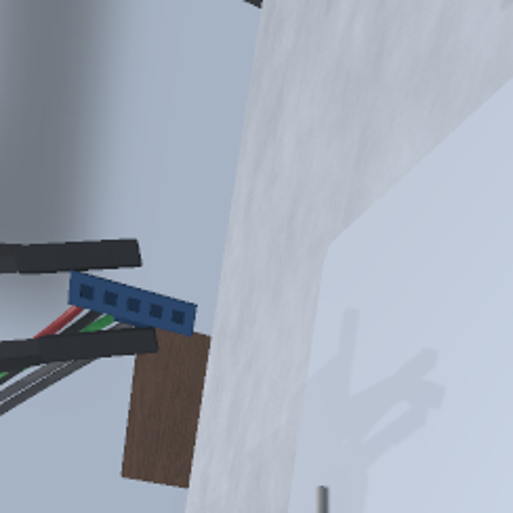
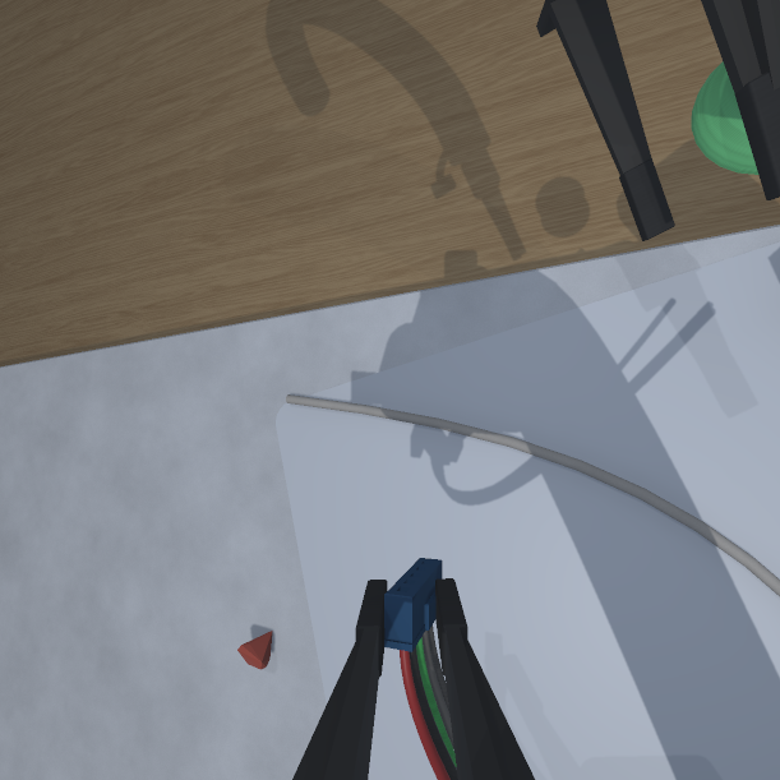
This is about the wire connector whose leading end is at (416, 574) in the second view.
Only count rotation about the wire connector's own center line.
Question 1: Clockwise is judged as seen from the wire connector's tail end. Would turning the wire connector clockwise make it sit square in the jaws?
yes
